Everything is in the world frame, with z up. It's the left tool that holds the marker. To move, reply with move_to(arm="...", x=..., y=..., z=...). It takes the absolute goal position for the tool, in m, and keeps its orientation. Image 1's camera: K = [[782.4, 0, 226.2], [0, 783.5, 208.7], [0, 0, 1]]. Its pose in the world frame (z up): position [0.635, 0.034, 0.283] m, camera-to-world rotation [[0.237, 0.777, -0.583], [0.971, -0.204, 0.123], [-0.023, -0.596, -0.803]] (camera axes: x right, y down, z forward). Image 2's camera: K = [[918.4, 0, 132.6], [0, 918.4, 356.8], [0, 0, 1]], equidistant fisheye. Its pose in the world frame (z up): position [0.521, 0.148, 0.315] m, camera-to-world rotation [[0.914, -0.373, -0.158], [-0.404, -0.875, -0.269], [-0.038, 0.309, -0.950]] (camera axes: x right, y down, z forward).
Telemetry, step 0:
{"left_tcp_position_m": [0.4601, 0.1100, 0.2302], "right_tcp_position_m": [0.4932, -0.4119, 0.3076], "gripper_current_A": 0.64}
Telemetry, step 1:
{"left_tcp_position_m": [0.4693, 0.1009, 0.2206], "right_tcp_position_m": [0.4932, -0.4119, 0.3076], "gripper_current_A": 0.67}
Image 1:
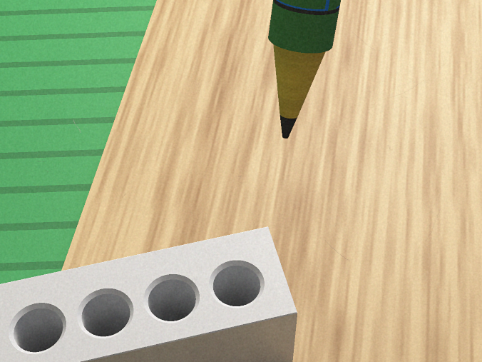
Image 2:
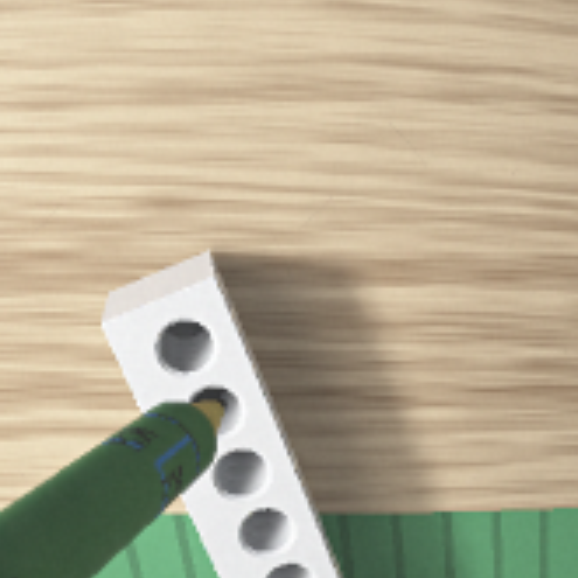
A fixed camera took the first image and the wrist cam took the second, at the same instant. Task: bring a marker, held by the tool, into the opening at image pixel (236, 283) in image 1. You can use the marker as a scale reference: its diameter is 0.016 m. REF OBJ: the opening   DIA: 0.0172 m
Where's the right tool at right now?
[0.4932, -0.4119, 0.3076]
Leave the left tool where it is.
move_to(arm="left", x=0.4693, y=0.1009, z=0.2206)
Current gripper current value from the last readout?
0.67 A
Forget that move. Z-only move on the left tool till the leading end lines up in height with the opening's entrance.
move_to(arm="left", x=0.4693, y=0.1009, z=0.1325)
